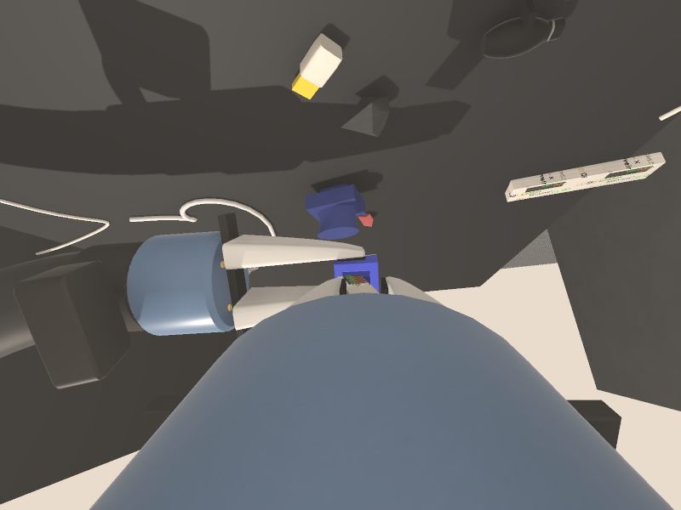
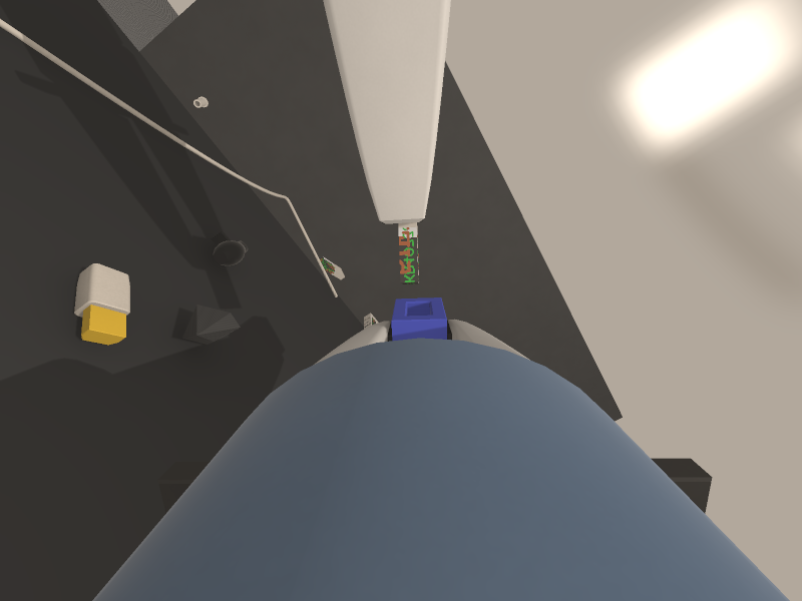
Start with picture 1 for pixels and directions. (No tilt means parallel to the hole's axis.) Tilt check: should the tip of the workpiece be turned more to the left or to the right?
right
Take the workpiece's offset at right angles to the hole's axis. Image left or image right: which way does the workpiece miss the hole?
Image left
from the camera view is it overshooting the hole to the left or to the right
to the left
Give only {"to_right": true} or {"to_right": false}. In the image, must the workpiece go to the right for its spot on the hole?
{"to_right": true}
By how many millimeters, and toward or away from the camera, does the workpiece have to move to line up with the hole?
2.6 mm away from the camera.
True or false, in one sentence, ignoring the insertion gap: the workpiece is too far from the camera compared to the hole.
False, it is not too far from the camera.
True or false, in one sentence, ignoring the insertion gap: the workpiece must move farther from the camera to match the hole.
True, it must move farther from the camera.
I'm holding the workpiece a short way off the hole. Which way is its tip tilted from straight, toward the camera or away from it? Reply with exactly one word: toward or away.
away
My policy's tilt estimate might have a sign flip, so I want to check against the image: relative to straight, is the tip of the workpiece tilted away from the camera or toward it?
The tip is tilted away from the camera.
